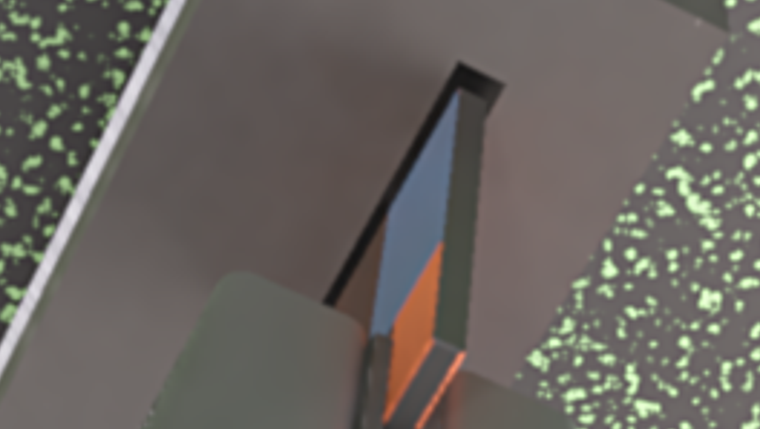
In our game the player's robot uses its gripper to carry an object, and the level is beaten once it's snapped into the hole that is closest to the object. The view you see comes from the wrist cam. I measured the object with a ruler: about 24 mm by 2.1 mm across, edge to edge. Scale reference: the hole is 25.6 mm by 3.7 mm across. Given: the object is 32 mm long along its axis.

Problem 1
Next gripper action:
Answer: It's lined up and straight, so guide it straight in.
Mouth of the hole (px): [398, 219]
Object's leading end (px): [394, 232]
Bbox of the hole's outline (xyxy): [296, 60, 507, 368]
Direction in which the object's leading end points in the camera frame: [-0.01, -0.52, 0.85]
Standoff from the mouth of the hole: 1.2 mm
